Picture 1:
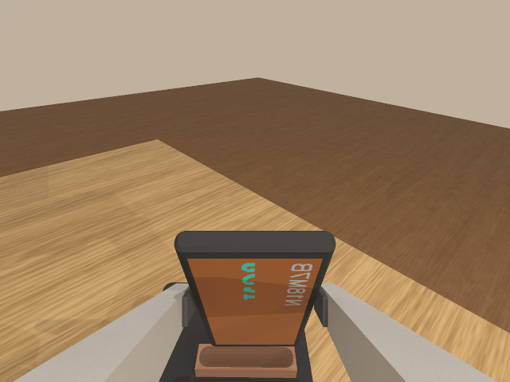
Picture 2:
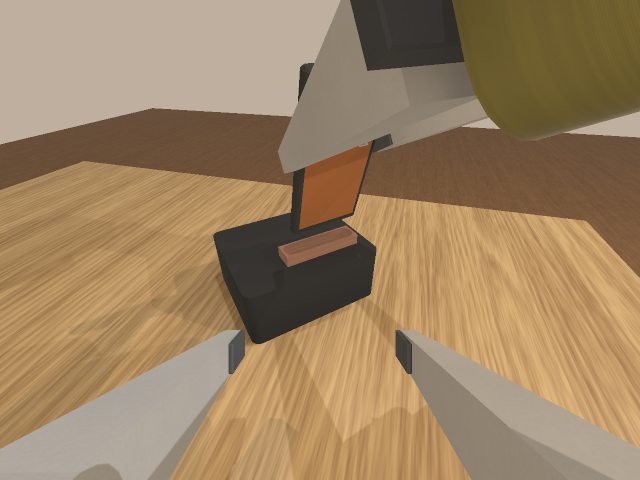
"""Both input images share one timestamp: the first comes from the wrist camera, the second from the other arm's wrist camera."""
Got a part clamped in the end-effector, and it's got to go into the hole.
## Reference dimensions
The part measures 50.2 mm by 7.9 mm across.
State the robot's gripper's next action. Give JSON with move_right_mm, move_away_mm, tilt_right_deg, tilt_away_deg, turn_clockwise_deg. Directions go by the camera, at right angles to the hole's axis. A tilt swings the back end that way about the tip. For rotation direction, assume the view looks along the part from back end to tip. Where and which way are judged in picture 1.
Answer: {"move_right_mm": -4.5, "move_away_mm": -2.3, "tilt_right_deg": 1, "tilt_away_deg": 17, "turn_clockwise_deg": 0}
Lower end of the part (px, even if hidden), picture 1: (254, 339)
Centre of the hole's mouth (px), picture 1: (246, 356)
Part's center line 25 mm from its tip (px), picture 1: (254, 324)
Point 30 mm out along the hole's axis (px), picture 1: (247, 323)
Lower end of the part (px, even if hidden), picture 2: (323, 221)
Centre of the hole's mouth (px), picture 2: (319, 240)
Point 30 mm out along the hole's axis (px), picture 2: (318, 202)
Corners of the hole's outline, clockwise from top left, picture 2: (280, 247), (345, 226), (354, 234), (288, 256)
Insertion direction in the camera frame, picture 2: [0.00, 0.83, 0.56]
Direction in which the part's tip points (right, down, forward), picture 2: [-0.12, 0.64, 0.76]
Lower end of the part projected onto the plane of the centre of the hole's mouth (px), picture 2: (322, 237)
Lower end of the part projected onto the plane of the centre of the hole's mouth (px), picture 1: (254, 353)

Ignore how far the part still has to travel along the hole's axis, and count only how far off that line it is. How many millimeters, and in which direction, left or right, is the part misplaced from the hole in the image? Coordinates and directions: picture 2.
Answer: 2.9 mm, right

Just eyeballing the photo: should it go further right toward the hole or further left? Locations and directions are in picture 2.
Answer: It should go further left.

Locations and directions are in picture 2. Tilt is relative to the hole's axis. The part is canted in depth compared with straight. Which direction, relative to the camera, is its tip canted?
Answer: Away from the camera

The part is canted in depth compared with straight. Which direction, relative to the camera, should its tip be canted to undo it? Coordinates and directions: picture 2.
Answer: Toward the camera

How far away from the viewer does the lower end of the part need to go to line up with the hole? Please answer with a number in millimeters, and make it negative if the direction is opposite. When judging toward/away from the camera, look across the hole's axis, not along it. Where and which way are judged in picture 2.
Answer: -4.1

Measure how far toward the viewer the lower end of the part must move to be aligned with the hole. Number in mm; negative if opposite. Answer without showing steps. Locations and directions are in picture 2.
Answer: 4.1
